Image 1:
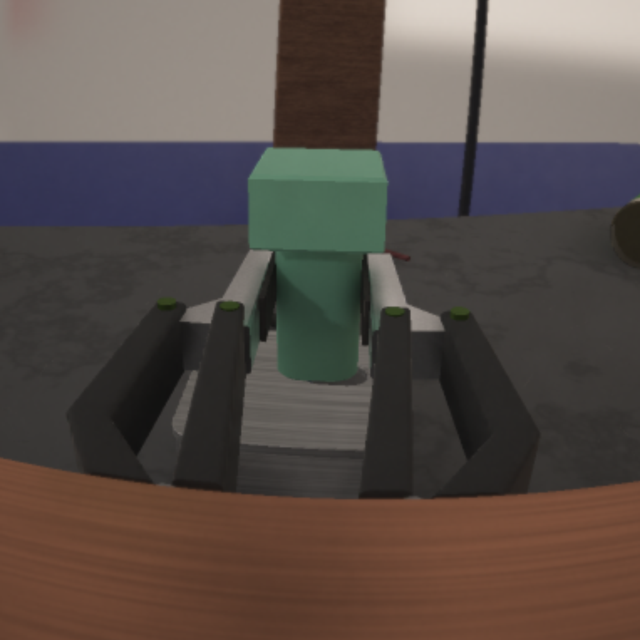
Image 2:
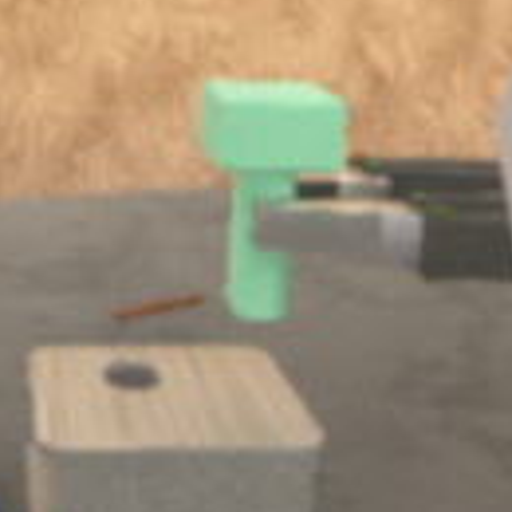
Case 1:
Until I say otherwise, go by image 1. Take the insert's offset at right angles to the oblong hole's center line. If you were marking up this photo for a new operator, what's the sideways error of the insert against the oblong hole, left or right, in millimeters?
Left, 5.6 mm
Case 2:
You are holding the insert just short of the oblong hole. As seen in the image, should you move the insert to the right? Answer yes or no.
Yes
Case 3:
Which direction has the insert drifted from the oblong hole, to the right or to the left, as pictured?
It has drifted to the left.
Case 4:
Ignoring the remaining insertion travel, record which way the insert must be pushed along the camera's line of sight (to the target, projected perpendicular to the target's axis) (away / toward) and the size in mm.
Away, 36.2 mm
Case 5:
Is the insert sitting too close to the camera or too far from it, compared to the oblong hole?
Too close
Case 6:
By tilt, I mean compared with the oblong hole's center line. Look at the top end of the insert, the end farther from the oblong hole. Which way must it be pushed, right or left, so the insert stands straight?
Right
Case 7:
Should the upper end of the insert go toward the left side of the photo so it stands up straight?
No
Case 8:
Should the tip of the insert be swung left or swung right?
It should be swung left.
